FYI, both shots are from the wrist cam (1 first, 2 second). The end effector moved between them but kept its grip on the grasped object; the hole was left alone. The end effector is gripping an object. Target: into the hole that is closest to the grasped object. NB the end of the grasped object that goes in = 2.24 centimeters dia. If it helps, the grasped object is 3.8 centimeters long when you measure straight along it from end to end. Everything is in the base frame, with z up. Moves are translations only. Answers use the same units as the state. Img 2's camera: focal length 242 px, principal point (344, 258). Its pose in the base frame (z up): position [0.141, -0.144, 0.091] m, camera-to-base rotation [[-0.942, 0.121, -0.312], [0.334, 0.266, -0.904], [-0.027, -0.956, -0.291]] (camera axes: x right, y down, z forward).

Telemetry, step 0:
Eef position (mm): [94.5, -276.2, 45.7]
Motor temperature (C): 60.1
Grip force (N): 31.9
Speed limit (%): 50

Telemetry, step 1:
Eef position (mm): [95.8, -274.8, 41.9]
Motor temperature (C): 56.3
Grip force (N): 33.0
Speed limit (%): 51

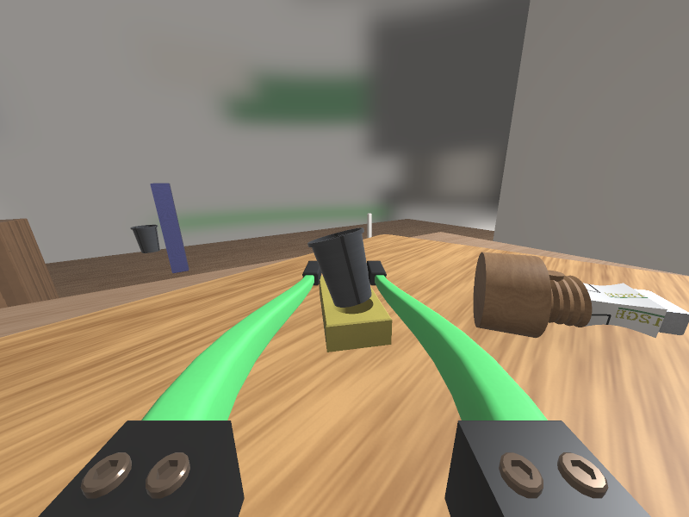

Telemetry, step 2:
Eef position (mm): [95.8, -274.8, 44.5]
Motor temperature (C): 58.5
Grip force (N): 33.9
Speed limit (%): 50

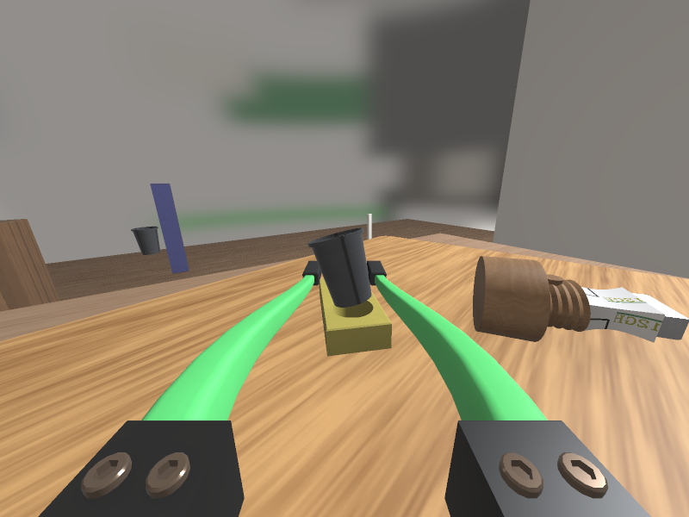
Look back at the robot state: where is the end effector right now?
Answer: [95.8, -274.8, 44.5]
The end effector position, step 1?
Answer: [95.8, -274.8, 41.9]
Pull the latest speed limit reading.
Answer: 50%
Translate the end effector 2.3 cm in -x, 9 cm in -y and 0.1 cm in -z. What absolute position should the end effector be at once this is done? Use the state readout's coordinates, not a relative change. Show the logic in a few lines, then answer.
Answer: Now at [95.8, -274.8, 44.5]
Move by [-23.0, -90.0, -1.0]
x: 95.8 - 23.0 = 72.8
y: -274.8 - 90.0 = -364.8
z: 44.5 - 1.0 = 43.5
Answer: [72.8, -364.8, 43.5]
